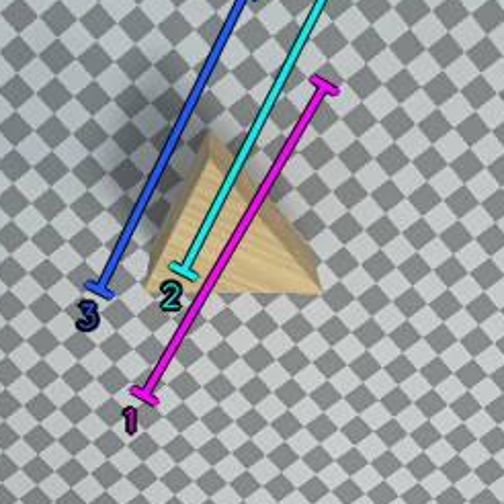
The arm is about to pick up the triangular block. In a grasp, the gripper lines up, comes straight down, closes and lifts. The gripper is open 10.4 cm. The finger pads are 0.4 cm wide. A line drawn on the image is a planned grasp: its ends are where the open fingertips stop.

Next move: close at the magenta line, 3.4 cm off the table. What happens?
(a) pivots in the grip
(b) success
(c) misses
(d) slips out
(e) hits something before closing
b
